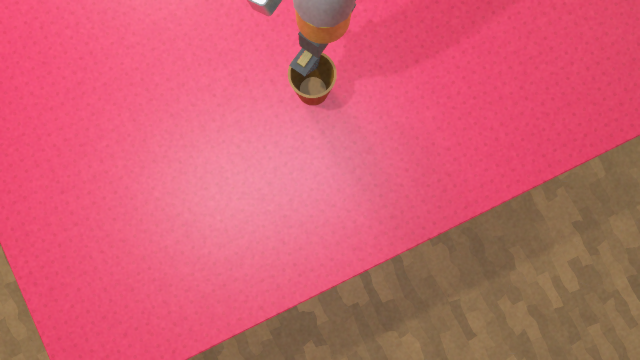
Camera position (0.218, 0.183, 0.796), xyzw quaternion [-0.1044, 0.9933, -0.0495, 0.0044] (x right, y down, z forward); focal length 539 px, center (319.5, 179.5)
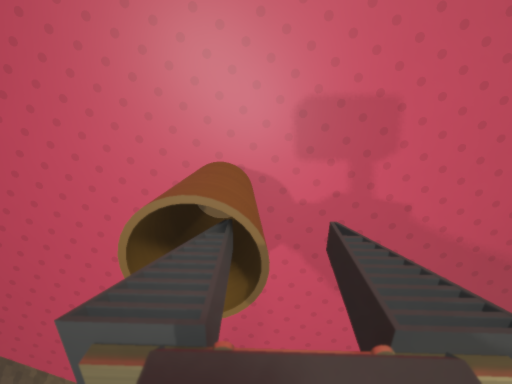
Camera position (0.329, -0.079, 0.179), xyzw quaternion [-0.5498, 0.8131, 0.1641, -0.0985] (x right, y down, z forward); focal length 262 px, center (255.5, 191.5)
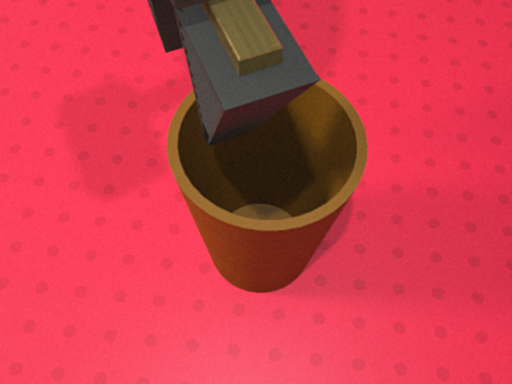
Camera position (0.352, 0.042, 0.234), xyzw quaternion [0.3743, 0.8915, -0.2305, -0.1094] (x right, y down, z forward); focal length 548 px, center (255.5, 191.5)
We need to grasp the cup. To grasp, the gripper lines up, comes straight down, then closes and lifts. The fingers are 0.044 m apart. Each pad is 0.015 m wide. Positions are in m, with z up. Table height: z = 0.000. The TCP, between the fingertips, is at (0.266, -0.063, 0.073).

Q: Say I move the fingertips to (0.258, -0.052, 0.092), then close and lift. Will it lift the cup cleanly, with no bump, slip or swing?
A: No.
